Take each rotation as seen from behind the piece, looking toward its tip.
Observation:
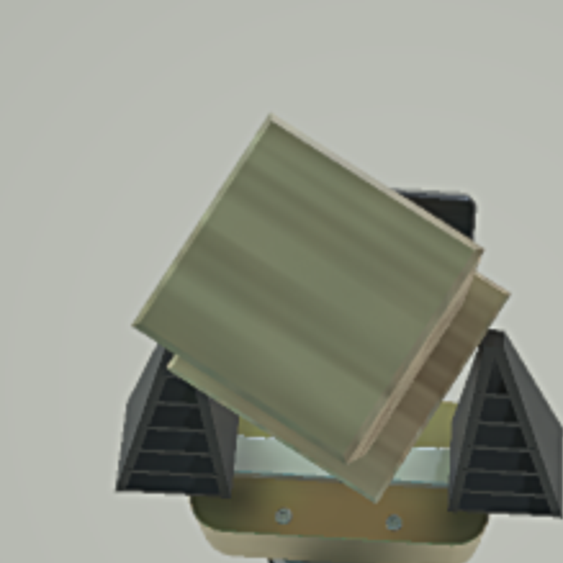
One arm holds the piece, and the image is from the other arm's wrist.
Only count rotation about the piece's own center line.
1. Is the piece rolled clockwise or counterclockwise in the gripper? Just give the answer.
counterclockwise
